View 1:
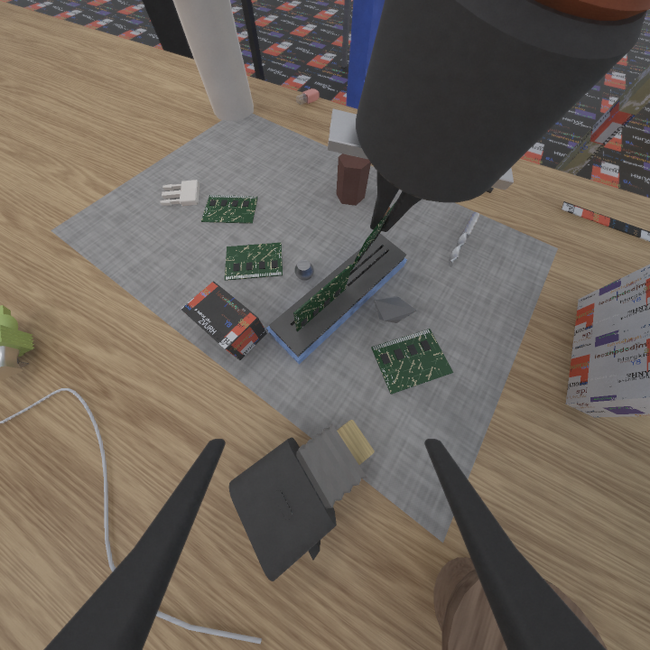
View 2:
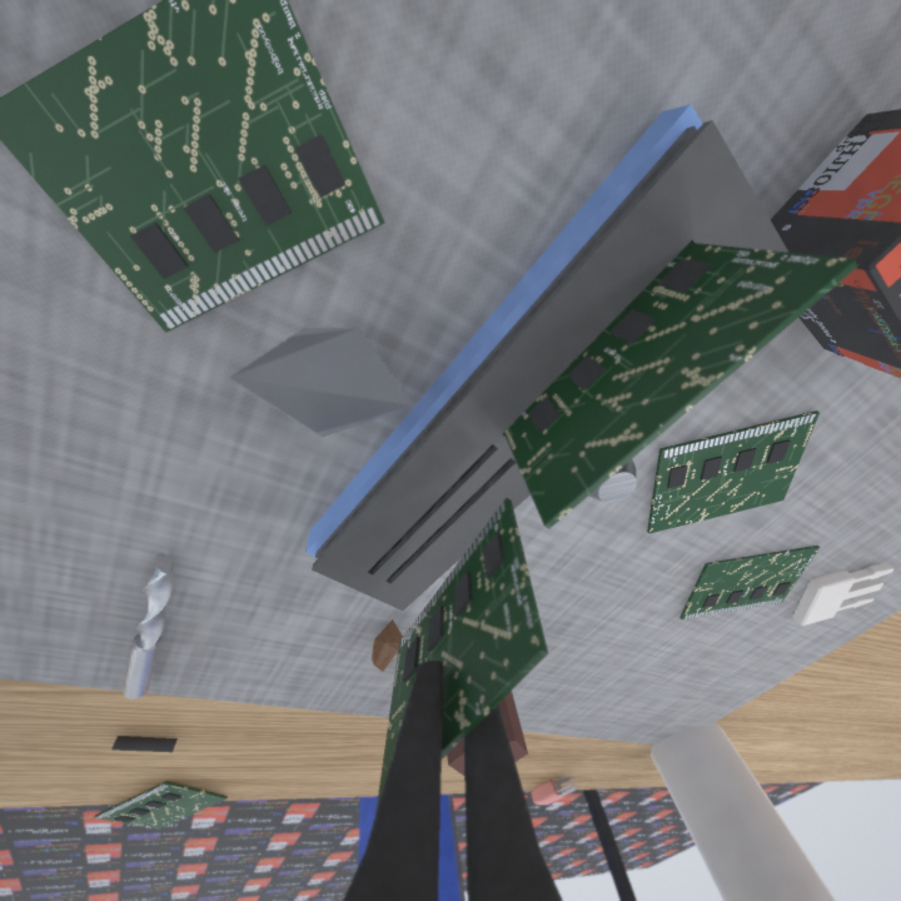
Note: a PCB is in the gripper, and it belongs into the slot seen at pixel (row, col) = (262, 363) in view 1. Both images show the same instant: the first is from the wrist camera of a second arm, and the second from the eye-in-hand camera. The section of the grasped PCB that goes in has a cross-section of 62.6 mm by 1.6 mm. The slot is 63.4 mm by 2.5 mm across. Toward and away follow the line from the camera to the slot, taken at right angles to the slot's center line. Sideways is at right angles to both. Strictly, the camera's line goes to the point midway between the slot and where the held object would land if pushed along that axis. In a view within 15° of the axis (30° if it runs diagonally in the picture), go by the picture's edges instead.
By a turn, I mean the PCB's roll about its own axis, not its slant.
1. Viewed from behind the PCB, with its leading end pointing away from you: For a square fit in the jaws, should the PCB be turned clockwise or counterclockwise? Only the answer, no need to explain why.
Counterclockwise
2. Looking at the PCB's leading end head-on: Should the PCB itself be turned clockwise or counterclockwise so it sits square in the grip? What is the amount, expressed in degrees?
Clockwise, 30 degrees
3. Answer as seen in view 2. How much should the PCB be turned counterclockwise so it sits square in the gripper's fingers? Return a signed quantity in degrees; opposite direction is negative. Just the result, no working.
30
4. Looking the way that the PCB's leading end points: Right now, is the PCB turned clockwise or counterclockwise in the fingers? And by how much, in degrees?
Clockwise, 30 degrees
